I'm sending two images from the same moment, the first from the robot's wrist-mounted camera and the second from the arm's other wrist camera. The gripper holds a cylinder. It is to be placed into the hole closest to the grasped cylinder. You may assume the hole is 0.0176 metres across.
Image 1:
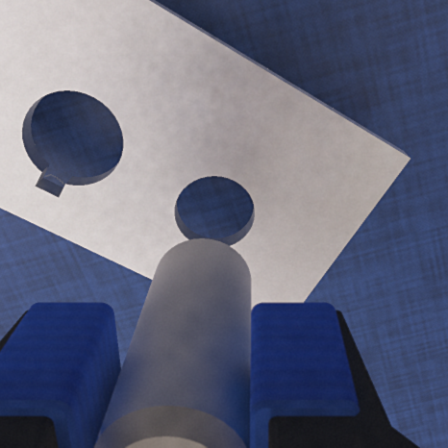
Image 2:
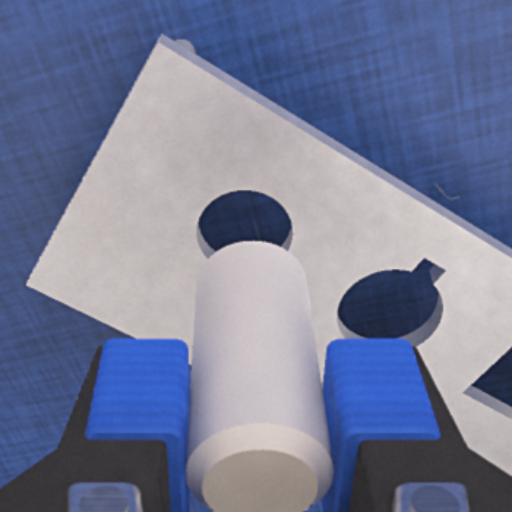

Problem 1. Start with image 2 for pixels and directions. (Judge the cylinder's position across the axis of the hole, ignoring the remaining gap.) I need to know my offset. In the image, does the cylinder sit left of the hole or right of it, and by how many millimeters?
Right of it, 1 mm
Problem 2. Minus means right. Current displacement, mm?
-1 mm
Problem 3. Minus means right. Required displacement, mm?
1 mm
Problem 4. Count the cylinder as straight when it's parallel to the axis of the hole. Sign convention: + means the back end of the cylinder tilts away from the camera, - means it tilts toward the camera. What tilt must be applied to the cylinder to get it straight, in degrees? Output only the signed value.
-1.7
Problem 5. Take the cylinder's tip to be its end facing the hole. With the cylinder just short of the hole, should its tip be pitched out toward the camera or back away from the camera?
Back away from the camera
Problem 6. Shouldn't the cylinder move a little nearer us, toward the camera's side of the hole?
No
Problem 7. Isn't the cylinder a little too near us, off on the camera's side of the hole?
Yes
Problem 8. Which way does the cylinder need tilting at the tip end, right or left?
Right
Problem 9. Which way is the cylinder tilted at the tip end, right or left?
Left
